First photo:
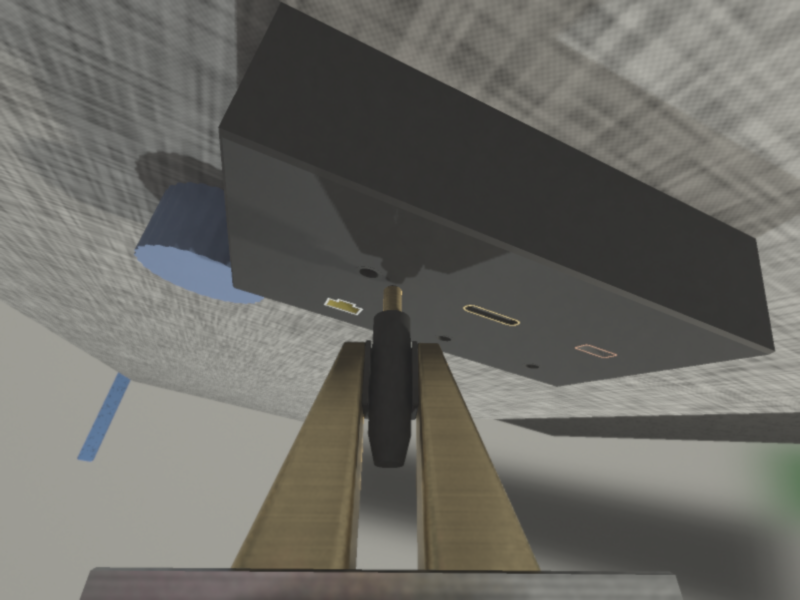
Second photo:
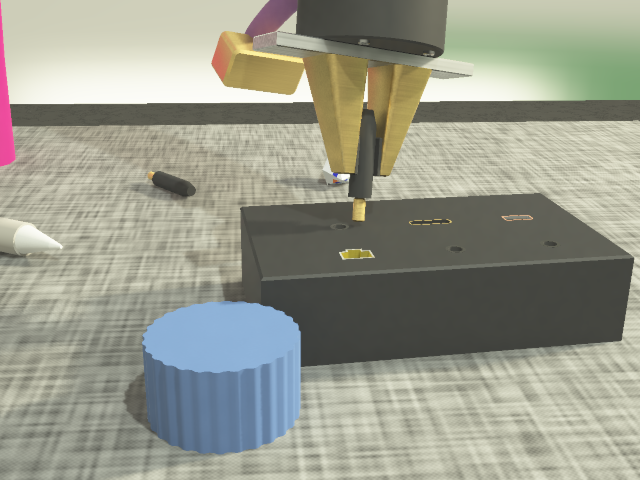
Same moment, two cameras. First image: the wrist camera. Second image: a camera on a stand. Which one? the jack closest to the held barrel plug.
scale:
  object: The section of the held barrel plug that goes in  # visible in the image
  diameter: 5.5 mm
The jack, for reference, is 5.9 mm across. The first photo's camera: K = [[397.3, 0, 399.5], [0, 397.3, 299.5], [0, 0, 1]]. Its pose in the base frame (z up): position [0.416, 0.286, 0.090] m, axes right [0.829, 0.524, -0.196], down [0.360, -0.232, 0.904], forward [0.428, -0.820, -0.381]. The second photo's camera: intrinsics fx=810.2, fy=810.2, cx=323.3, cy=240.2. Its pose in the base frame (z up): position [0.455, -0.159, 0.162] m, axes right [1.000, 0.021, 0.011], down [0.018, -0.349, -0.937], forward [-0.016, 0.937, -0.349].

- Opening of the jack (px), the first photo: (368, 273)
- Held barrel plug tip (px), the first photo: (392, 289)
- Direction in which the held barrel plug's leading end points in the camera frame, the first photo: [0.01, -0.82, 0.57]
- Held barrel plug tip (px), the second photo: (358, 221)
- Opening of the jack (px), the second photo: (339, 226)
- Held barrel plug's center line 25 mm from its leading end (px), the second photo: (361, 166)
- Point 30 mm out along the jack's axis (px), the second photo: (340, 162)
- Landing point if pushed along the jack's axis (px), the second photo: (357, 226)
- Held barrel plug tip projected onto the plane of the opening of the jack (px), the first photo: (394, 282)

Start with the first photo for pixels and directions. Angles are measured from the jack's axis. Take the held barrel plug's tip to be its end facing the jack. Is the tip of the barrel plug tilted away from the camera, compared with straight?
Yes

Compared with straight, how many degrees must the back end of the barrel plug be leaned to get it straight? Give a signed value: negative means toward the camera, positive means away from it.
+13°

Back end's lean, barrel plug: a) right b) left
a

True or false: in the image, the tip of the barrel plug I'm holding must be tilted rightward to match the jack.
True

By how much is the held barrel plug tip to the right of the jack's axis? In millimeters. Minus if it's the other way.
8.0

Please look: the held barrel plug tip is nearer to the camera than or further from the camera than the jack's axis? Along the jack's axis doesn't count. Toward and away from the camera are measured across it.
Further

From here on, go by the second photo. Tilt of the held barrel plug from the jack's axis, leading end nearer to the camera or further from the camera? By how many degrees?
16° nearer
